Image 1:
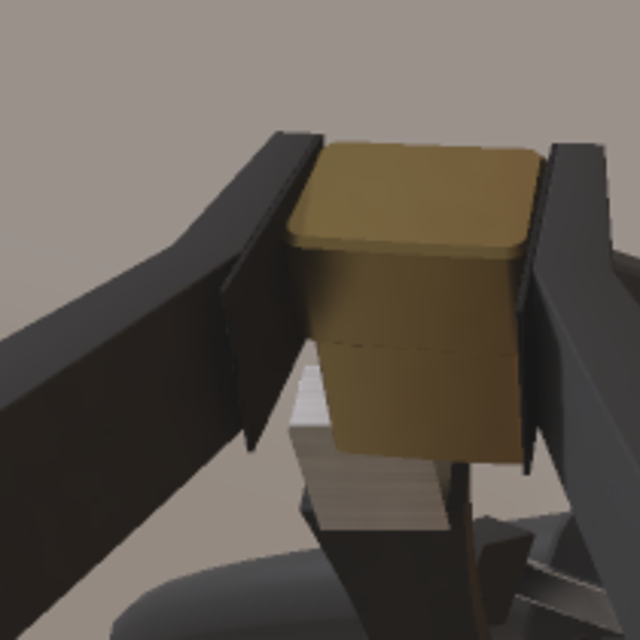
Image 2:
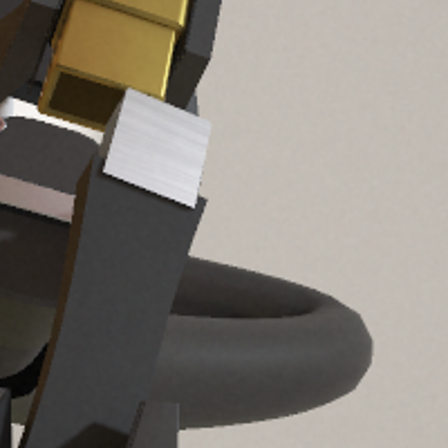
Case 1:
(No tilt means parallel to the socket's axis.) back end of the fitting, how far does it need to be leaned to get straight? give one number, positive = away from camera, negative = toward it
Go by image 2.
+2°
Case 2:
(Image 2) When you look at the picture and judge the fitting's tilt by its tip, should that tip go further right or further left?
The tip should go further left.
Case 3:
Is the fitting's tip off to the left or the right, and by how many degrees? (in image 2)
The right, 3°
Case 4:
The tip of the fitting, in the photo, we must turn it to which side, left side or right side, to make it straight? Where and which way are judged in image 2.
left
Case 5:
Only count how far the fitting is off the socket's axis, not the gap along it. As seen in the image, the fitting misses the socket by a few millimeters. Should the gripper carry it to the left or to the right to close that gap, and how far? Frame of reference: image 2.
To the left, 11.1 mm
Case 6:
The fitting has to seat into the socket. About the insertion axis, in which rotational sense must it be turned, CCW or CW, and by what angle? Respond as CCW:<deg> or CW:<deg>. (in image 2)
CCW:3
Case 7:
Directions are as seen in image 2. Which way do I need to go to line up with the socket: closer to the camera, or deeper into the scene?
Deeper into the scene.
